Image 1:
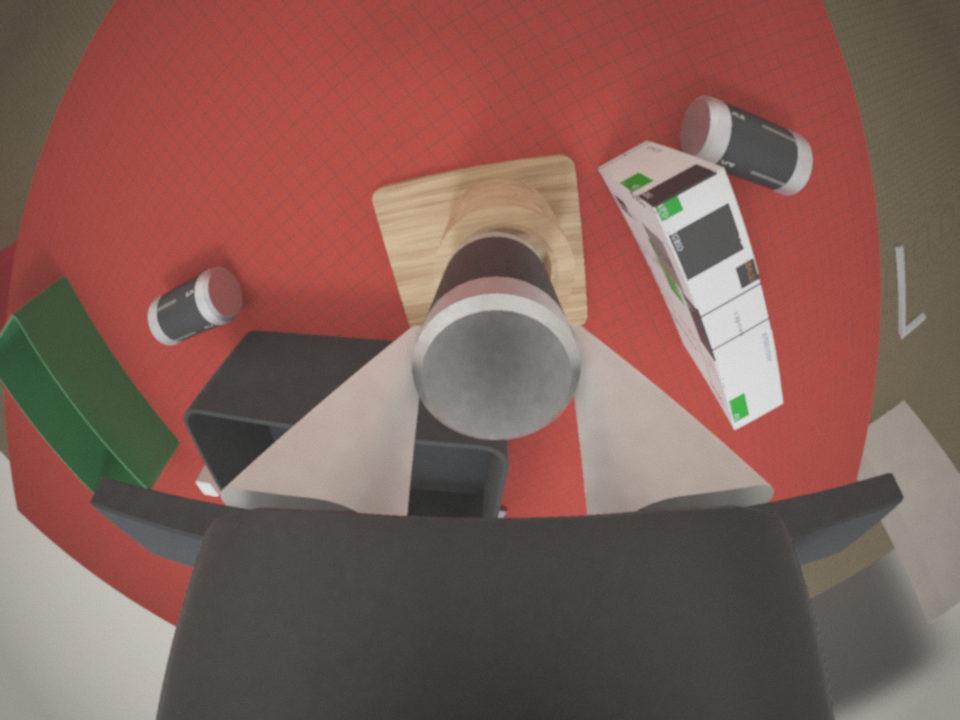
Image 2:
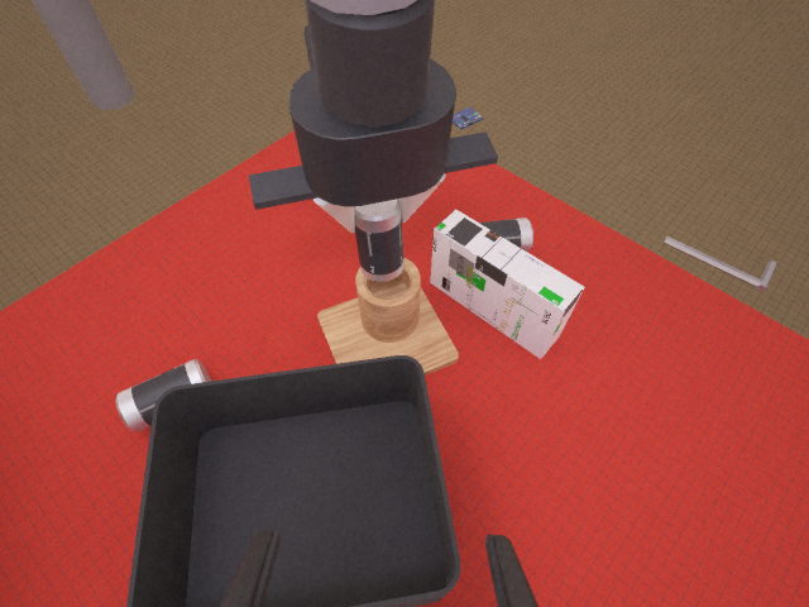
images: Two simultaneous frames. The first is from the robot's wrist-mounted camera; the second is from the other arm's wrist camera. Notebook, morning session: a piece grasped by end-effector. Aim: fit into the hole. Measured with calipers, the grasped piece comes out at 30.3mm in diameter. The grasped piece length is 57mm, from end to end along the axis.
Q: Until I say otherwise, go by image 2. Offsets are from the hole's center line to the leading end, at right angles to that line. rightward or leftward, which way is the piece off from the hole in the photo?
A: leftward
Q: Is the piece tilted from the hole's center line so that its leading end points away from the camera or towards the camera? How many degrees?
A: Towards, 7°
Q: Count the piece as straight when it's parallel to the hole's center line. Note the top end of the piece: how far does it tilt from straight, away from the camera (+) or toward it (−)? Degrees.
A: 7°
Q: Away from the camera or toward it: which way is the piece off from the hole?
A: away
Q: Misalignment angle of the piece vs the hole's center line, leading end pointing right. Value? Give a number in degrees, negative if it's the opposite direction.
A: 1
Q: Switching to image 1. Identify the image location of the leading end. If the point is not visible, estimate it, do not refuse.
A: (495, 280)
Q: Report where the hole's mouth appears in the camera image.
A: (504, 275)
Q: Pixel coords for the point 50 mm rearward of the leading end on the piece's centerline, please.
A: (496, 361)
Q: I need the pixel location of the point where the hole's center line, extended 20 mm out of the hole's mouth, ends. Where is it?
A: (506, 303)
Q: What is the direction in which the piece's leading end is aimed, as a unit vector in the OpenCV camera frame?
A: [0.03, -0.48, 0.88]
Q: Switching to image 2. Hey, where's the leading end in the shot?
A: (382, 267)
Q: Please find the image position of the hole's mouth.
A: (388, 279)
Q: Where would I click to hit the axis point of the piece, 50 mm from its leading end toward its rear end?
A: (376, 211)
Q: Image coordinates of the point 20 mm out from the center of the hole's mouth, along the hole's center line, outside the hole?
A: (387, 261)
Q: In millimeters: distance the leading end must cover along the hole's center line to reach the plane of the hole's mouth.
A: 10.9 mm
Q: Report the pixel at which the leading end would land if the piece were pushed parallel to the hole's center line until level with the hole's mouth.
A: (383, 277)
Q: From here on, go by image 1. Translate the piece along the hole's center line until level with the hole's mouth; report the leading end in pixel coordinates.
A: (495, 266)
